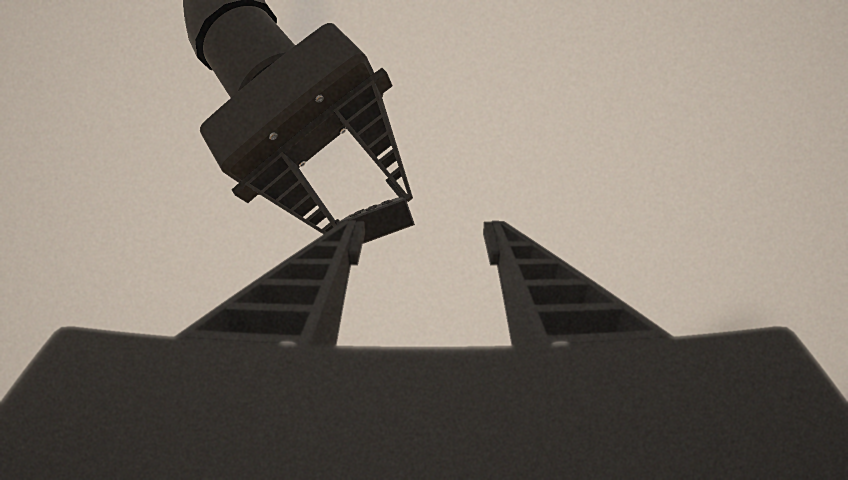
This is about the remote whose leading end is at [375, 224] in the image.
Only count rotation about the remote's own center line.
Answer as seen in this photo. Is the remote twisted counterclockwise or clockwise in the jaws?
clockwise
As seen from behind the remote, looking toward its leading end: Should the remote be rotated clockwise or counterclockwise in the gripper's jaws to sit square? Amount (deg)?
clockwise, 19 degrees
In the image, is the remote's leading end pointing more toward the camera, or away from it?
toward
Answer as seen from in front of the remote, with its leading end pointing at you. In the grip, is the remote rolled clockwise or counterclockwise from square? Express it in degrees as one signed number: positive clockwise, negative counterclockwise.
19
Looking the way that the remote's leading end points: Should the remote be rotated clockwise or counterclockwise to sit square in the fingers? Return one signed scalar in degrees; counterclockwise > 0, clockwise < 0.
-19
